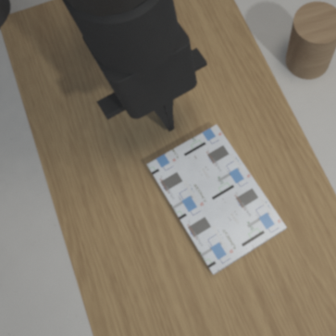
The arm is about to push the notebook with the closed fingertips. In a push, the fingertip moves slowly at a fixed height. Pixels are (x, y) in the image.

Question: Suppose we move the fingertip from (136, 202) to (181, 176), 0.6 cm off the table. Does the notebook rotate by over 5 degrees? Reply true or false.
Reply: true
